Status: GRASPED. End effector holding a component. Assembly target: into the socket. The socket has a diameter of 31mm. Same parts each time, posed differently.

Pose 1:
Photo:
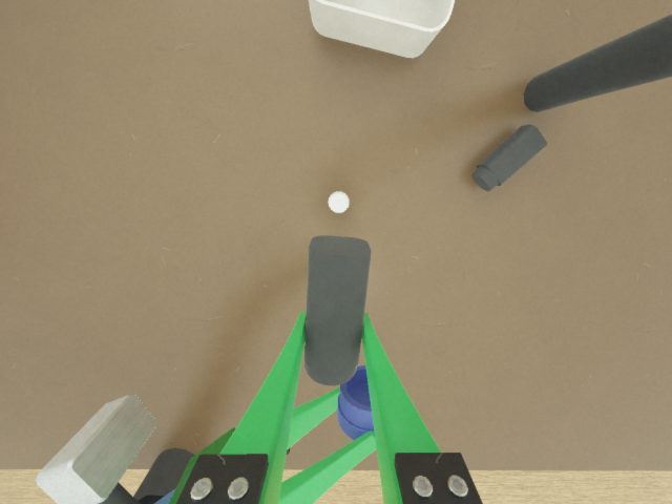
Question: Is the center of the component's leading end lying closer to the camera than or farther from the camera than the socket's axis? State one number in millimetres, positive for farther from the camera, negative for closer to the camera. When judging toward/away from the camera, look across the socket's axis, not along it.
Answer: -10.7
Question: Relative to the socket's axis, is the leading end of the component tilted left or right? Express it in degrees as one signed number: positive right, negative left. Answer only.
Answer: -3
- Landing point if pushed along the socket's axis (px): (330, 396)

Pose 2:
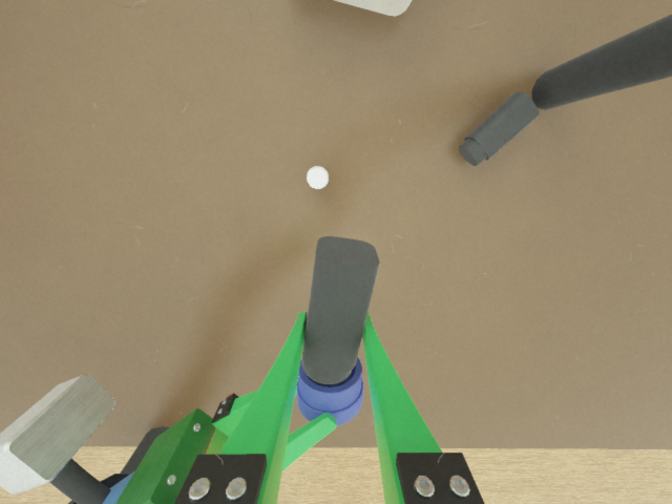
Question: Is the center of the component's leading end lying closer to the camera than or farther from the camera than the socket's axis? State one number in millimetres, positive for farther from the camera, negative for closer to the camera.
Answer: -1.5
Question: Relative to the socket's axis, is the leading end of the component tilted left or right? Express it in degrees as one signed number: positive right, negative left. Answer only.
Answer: -7
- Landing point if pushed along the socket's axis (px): (327, 368)

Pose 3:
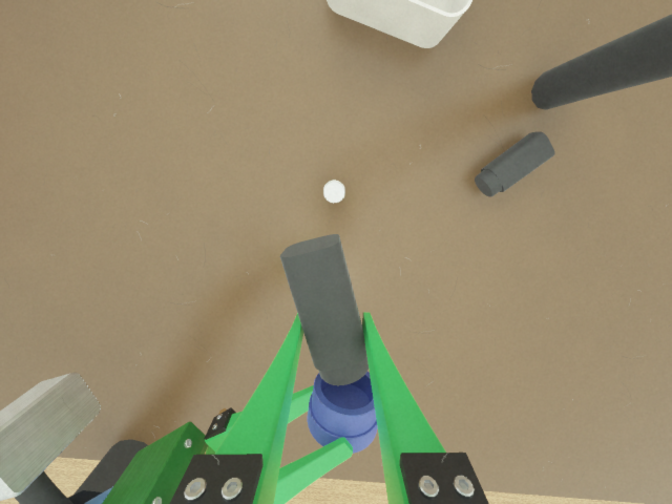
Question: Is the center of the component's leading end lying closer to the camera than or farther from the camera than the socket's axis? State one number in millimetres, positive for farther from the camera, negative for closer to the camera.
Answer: +5.1
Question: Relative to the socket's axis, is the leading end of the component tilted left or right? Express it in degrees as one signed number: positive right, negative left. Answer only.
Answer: +21
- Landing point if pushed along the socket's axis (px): (343, 378)

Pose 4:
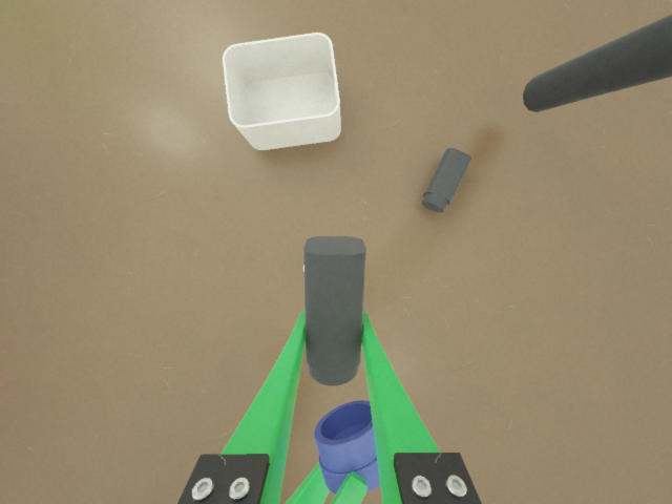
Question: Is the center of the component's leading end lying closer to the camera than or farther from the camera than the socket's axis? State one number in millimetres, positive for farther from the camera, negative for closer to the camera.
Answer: +6.3
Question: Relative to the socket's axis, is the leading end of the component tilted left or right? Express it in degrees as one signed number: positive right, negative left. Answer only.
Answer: -15
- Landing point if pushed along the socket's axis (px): (347, 413)

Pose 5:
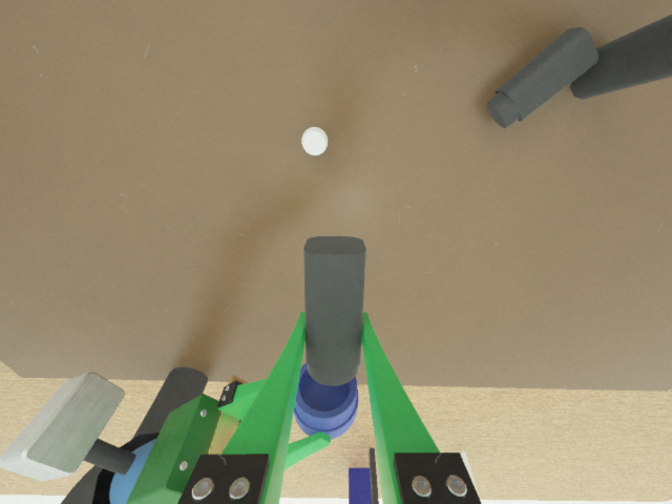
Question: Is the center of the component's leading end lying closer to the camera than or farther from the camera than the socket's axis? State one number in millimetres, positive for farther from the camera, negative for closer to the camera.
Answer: +3.5
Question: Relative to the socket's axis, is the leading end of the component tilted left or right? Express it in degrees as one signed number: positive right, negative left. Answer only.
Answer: -1
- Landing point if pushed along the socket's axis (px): (333, 378)

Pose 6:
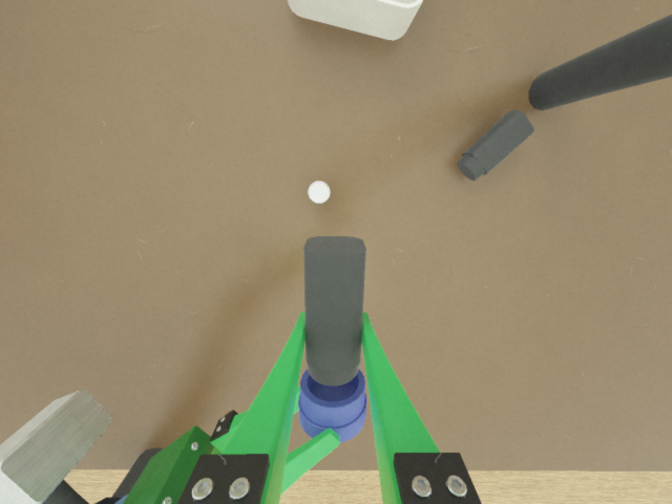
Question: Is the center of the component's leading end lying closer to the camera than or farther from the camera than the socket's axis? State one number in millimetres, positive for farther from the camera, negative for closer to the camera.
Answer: 0.0
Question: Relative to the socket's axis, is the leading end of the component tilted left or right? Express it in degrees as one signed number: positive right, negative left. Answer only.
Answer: 0
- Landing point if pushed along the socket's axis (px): (333, 380)

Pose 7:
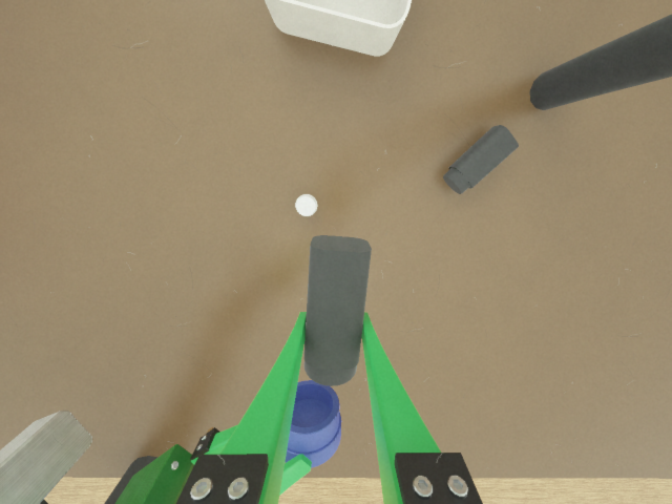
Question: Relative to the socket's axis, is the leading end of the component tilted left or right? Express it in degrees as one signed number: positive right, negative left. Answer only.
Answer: -4
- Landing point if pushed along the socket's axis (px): (329, 402)

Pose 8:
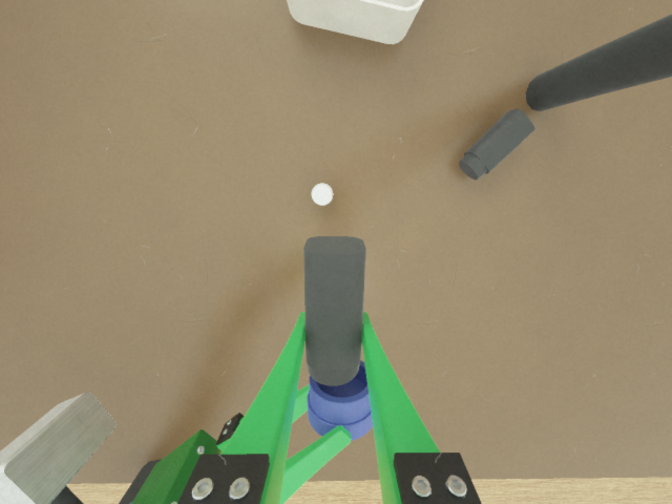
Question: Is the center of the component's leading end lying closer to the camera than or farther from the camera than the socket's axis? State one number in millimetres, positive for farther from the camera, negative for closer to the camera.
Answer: +1.9
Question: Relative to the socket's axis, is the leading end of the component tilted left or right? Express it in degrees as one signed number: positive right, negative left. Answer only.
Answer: -1
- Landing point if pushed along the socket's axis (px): (333, 374)
